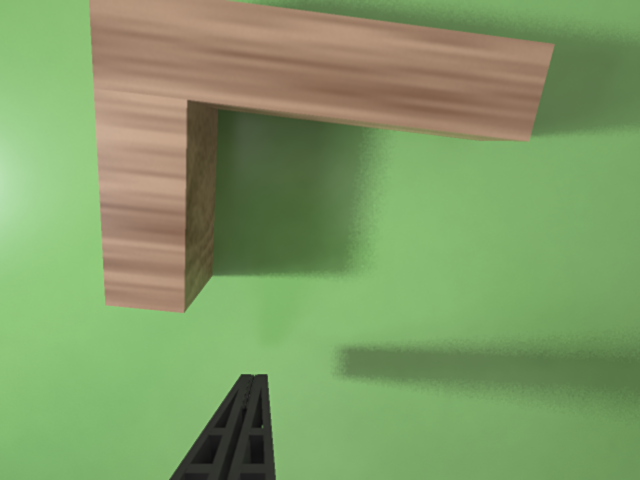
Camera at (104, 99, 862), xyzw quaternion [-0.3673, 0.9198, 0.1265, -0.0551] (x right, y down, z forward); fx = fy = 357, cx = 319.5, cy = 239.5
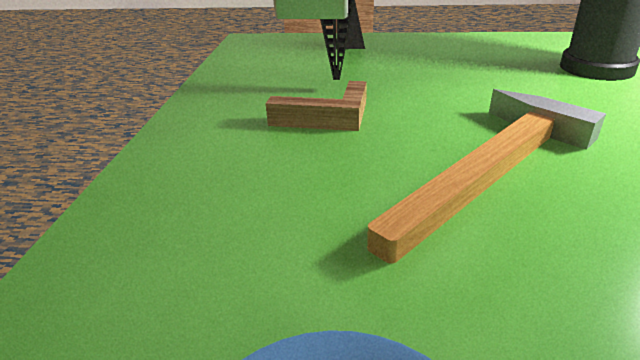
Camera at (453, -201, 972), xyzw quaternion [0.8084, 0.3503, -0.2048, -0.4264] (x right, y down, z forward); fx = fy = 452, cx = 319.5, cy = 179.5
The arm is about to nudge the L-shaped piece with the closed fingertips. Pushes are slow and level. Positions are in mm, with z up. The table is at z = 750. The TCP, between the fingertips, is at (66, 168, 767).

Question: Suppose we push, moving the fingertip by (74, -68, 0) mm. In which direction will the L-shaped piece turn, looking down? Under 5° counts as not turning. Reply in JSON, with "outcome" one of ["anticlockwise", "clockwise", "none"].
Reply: {"outcome": "clockwise"}

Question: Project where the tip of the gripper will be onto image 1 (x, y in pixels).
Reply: (208, 33)

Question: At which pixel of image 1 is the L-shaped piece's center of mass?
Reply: (263, 122)
